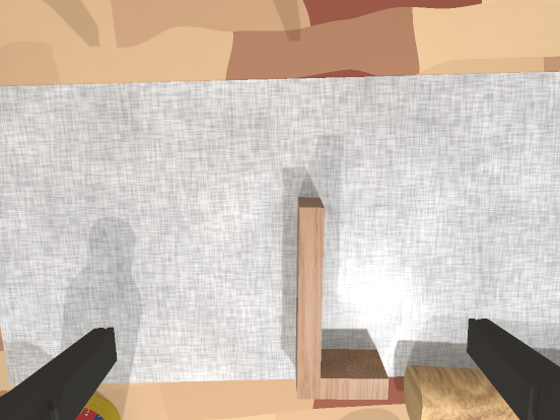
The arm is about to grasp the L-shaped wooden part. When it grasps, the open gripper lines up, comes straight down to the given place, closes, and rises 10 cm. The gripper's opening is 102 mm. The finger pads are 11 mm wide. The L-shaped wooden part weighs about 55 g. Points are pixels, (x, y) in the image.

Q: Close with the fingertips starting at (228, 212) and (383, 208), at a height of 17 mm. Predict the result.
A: It's held firmly, and lifts cleanly.
